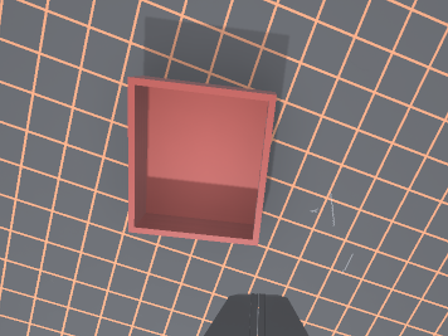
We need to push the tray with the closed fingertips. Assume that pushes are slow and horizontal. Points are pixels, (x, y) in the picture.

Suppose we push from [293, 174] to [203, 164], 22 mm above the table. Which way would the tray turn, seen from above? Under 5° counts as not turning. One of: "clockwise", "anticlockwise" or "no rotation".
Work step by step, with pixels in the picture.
In the picture, it goes mostly left.
The center of mass is at [202, 160]. Projected to the push's height, it's at [199, 165].
The push's line passes through the center of mass.
Pushing left, through the center of mass, slides it with almost no turn.
Answer: no rotation
